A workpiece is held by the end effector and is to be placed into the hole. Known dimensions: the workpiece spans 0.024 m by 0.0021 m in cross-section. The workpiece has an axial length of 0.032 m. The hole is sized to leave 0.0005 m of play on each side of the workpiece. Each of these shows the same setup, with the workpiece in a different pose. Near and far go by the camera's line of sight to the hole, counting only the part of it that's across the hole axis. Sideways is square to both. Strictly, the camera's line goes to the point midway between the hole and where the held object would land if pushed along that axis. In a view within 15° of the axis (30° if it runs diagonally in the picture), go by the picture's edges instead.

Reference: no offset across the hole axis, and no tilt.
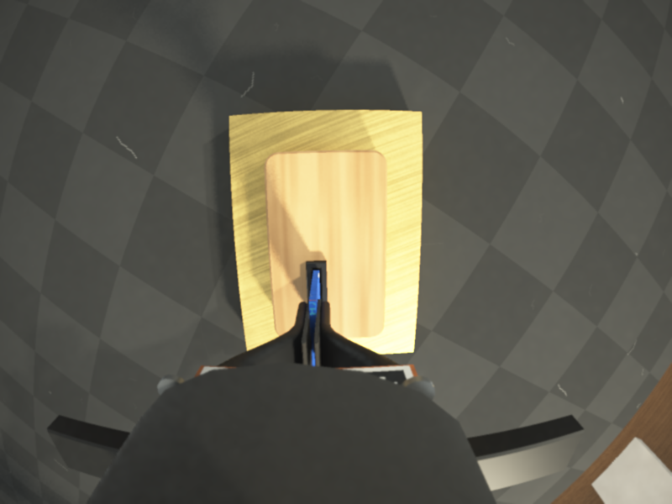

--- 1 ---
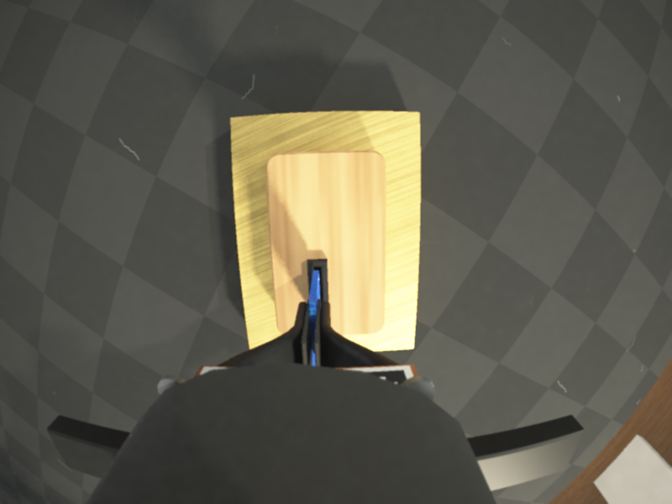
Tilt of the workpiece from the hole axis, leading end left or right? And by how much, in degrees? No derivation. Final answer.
0.0 deg
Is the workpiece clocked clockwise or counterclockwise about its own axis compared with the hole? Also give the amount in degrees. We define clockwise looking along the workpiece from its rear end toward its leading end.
0.0 deg
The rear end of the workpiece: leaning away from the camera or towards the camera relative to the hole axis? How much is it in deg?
0.0 deg

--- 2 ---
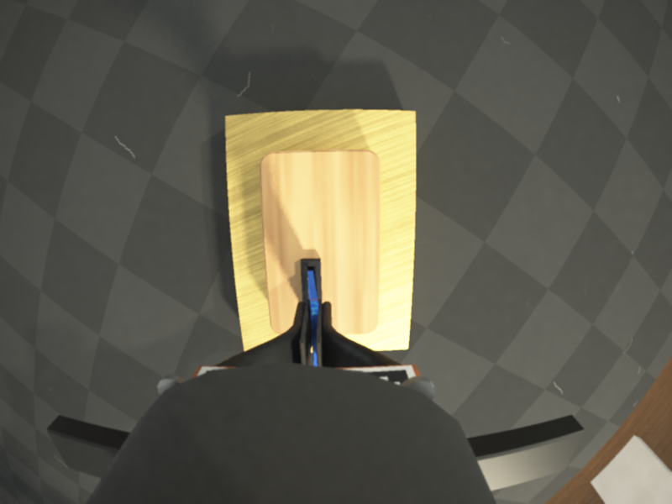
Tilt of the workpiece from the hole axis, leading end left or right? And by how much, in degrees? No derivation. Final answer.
4.9 deg left
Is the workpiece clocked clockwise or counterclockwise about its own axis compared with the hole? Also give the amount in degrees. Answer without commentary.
0.0 deg
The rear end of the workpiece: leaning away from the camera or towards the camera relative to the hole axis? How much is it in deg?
1.4 deg towards

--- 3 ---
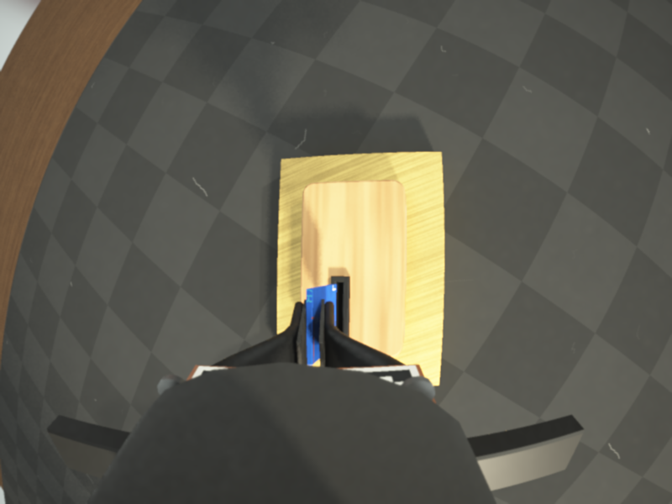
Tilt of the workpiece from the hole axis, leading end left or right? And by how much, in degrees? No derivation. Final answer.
0.0 deg
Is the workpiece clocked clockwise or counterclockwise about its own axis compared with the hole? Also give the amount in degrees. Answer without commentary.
0.0 deg
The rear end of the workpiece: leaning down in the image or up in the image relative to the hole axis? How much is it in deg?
0.0 deg

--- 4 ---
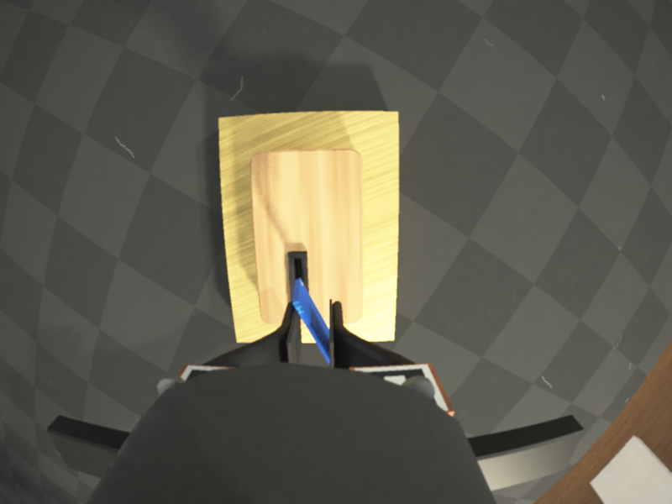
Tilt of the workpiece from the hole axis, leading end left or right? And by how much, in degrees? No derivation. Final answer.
2.5 deg left
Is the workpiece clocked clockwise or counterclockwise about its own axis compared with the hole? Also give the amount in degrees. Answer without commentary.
26.5 deg counterclockwise
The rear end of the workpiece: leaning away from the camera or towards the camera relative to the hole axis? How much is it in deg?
7.2 deg towards

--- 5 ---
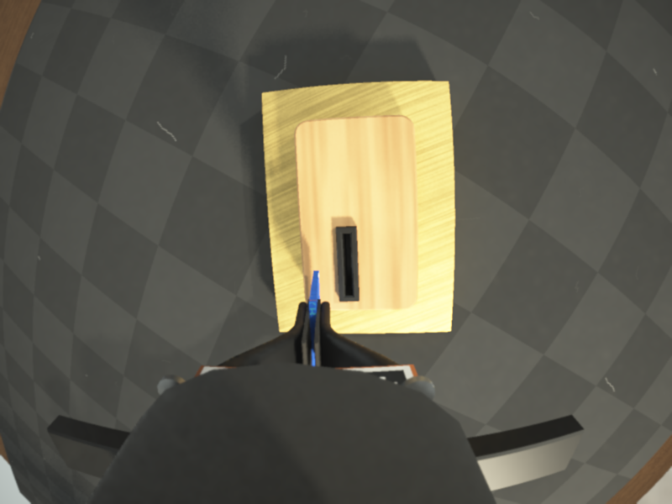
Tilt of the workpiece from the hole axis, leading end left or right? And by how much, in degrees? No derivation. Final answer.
8.4 deg left
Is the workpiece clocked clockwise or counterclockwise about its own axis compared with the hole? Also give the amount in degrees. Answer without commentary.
2.0 deg clockwise

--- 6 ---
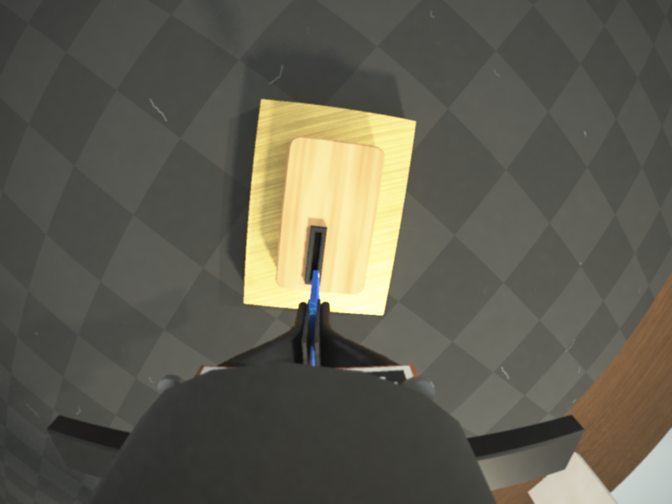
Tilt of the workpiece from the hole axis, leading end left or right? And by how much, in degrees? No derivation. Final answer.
4.2 deg right
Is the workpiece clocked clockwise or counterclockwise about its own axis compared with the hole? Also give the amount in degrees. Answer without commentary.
8.3 deg counterclockwise
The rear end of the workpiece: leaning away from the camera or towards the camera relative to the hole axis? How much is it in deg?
2.7 deg towards

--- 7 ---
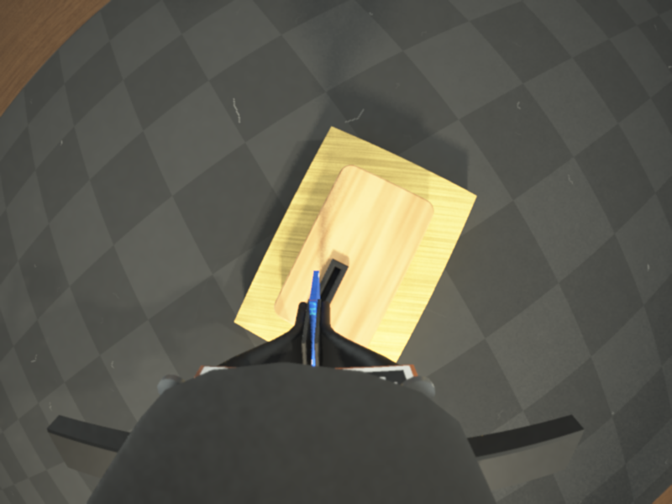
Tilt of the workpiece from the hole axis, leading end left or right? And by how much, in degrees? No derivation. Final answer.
5.7 deg left
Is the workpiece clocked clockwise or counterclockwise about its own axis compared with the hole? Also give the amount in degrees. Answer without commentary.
27.0 deg counterclockwise
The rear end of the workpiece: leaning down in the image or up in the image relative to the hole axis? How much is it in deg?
16.3 deg down
